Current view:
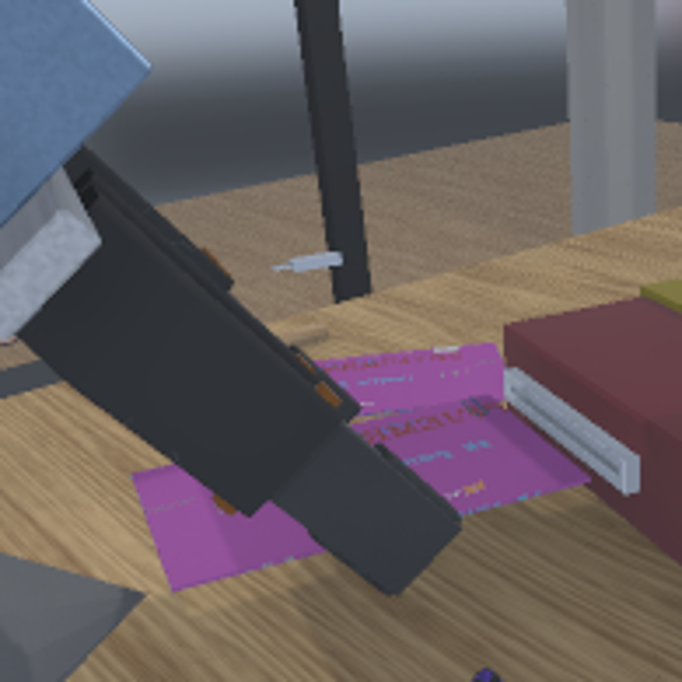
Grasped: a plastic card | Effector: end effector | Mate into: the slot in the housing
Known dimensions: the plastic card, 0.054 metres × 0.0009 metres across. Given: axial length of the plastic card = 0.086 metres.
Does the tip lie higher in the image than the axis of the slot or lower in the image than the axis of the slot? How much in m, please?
0.0003 m lower

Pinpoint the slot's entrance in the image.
x=557, y=427

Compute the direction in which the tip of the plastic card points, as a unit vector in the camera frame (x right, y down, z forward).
[0.90, -0.23, 0.36]

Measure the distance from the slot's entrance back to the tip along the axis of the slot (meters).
0.0055

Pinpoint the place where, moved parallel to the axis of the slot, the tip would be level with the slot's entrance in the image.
x=557, y=428
